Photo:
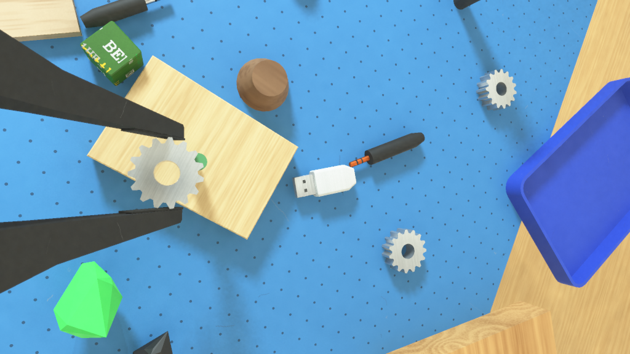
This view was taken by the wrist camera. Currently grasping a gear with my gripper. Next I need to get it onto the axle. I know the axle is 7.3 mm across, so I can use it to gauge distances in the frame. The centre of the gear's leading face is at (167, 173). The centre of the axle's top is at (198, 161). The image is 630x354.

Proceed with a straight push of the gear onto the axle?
Not yet. Move the gear 12.2 mm right and 5.0 mm up in the image. Then push it straight on.
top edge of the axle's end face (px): (198, 153)
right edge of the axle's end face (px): (207, 161)
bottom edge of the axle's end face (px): (198, 170)
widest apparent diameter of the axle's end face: 18 px
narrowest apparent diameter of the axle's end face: 17 px
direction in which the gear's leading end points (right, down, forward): [-0.32, 0.01, 0.95]

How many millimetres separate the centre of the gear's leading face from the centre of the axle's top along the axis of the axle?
Unclear from nearly end-on: probably 0 to 12 mm. A side view would help.
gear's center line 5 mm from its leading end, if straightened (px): (167, 173)
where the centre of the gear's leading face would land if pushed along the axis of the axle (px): (167, 173)
